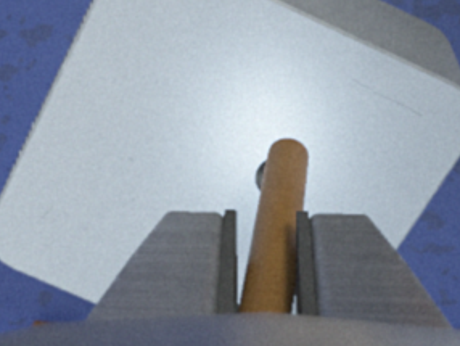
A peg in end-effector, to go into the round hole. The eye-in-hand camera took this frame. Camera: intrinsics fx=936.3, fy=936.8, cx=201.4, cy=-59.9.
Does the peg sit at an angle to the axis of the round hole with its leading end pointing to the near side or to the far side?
Far side
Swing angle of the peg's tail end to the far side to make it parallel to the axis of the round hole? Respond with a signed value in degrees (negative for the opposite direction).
2
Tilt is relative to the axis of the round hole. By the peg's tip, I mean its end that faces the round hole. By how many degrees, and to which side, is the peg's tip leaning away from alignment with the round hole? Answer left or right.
6 degrees, right
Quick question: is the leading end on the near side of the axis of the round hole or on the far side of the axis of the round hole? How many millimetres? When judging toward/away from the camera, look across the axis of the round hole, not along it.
8.4 mm to the near side
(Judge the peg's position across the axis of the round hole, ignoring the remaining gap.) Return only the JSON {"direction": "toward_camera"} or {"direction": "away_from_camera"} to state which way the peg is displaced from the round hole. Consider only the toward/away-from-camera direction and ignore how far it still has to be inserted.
{"direction": "toward_camera"}
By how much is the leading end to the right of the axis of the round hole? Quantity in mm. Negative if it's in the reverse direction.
1.0
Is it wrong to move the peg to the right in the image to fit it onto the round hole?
Yes
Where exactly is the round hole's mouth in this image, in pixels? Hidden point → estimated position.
(281, 178)
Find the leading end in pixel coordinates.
(288, 156)
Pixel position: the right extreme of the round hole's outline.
(307, 177)
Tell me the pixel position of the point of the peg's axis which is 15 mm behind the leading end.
(277, 230)
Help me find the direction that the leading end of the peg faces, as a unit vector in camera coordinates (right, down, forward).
[0.16, -0.30, 0.94]
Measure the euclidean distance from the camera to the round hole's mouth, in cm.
12.8 cm
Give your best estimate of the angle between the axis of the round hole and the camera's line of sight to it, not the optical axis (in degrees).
34
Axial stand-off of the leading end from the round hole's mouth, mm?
8.0 mm
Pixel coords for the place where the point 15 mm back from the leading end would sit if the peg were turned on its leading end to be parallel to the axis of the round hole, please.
(291, 234)
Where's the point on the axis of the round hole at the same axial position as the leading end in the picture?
(282, 215)
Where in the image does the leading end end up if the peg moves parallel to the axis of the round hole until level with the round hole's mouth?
(286, 121)
